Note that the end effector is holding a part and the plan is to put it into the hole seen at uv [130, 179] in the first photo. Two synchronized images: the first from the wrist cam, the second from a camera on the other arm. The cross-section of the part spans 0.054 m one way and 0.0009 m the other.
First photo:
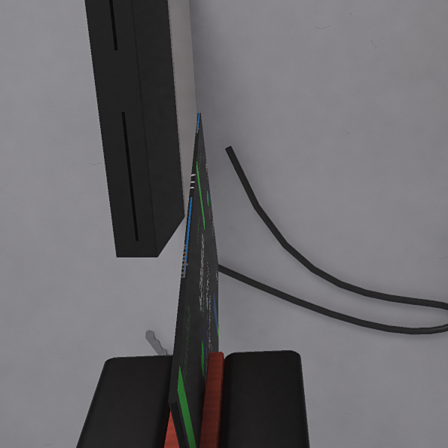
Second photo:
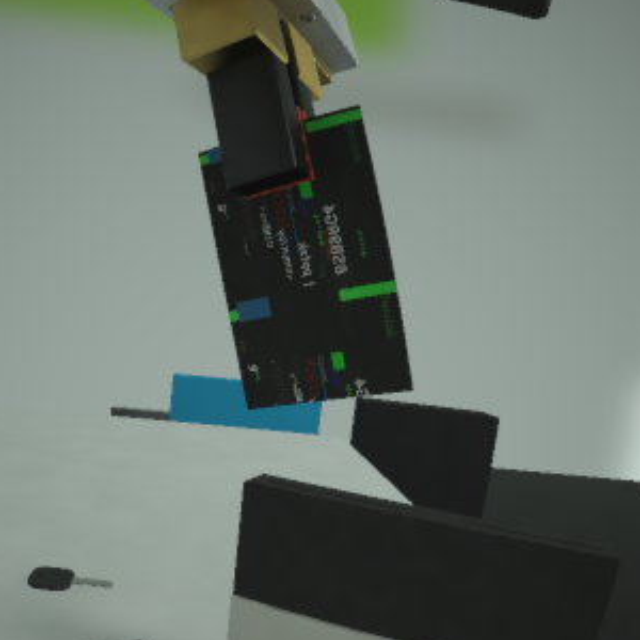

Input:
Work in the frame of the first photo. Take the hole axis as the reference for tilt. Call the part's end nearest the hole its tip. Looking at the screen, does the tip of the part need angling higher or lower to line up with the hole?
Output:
Lower

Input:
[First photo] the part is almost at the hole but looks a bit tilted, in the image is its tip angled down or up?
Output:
its tip is angled up.

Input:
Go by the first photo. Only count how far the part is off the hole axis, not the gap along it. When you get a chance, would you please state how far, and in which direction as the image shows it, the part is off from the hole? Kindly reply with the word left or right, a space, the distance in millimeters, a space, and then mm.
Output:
right 39.6 mm

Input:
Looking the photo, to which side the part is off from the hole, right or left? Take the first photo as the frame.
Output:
Right

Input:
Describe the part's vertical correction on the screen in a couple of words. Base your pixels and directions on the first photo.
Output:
Move it down

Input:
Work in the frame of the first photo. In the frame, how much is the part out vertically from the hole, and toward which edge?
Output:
6.6 mm, toward the top edge

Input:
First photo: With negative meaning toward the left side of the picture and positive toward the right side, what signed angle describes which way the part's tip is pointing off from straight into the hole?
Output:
-9°
